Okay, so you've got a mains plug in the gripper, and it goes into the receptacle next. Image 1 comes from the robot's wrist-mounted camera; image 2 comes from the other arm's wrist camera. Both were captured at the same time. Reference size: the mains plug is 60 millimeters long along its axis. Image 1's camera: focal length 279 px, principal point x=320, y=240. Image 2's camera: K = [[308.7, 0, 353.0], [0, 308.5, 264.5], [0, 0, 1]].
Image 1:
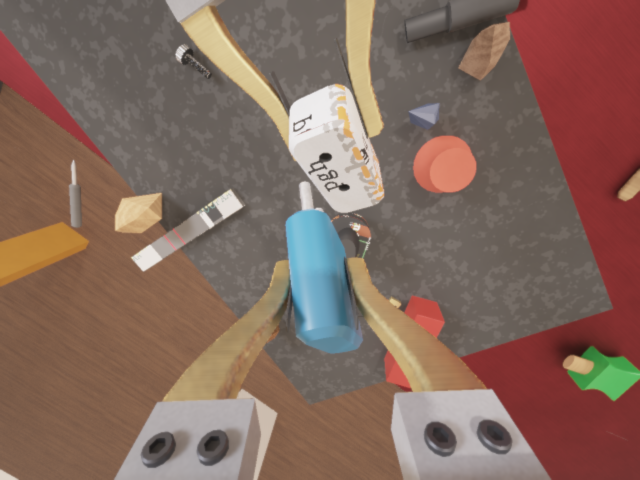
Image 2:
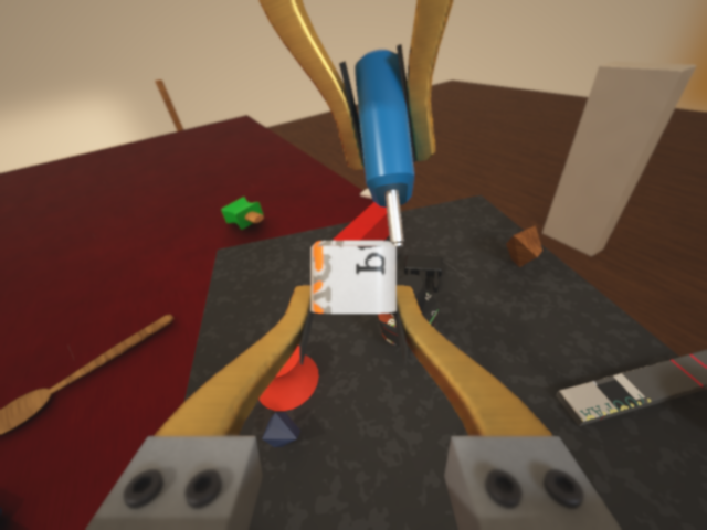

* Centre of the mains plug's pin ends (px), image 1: x=311, y=198
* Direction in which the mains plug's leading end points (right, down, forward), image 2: [0.10, 0.99, -0.03]
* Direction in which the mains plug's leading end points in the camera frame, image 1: [-0.14, -0.86, 0.49]
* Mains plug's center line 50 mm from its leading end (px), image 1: x=330, y=314
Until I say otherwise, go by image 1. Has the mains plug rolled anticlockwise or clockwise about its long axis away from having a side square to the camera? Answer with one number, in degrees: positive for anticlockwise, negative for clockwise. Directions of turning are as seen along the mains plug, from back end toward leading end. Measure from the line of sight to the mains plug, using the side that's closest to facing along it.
12
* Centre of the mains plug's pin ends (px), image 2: x=397, y=245
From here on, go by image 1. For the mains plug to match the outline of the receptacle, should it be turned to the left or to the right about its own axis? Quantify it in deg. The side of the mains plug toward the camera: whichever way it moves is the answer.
Left, 9 degrees
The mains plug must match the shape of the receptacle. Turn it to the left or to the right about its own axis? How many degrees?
Left, 9 degrees
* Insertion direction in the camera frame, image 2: [0.00, 1.00, -0.01]
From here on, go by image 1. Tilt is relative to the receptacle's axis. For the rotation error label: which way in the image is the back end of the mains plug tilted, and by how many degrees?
Right, 6°
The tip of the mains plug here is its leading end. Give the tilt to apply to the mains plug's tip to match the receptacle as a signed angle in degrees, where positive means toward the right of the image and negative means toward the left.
+6°
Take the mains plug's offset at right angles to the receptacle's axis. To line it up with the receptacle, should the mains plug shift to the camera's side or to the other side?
the camera's side
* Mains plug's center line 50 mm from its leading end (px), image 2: x=382, y=110
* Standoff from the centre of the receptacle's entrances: 0.8 mm
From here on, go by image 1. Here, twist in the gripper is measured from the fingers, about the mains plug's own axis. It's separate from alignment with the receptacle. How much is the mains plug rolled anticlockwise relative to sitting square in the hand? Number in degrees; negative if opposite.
16
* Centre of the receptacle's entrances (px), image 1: x=335, y=173
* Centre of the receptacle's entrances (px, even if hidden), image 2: x=357, y=245
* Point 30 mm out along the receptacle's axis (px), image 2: x=357, y=156
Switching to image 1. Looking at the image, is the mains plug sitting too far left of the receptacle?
Yes
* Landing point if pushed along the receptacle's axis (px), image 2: x=397, y=247
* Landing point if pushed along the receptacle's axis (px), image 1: x=311, y=196
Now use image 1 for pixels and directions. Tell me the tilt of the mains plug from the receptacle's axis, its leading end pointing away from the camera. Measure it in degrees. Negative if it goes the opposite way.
1
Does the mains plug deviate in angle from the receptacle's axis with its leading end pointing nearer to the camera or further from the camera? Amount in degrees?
Further, 1 degree
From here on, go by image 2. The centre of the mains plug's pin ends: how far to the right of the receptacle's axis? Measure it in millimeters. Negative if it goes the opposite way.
13.7
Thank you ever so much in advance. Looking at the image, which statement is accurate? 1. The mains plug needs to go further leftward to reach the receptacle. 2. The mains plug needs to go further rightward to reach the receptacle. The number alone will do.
1
